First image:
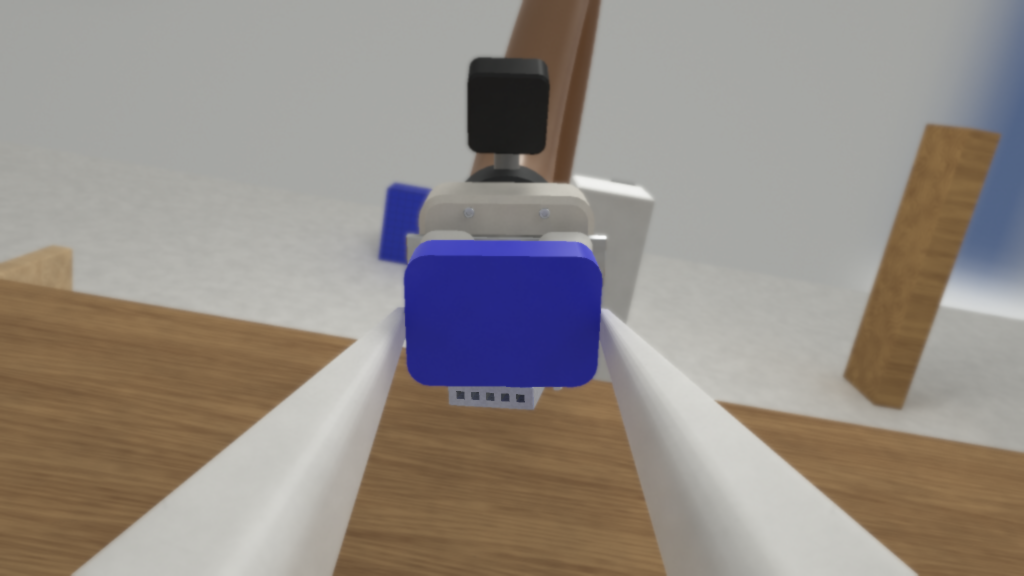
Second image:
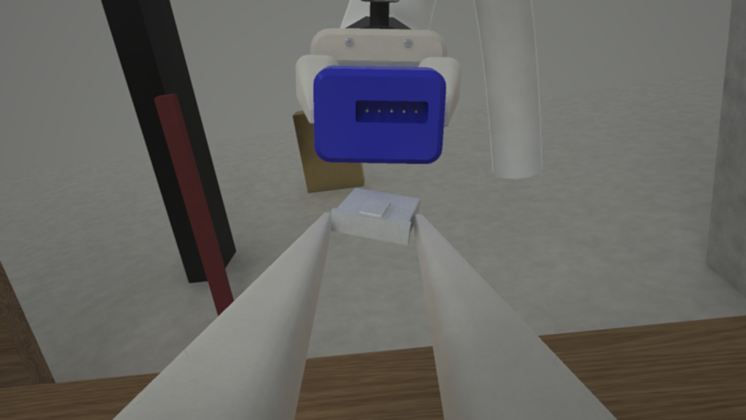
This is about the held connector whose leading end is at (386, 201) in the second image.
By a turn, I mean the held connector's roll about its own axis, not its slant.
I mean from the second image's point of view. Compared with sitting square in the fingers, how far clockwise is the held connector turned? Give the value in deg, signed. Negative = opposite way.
4
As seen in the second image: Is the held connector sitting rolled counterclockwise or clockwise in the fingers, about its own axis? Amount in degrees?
4° clockwise
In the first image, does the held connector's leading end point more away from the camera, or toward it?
toward
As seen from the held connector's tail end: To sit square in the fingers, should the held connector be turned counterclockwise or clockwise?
counterclockwise
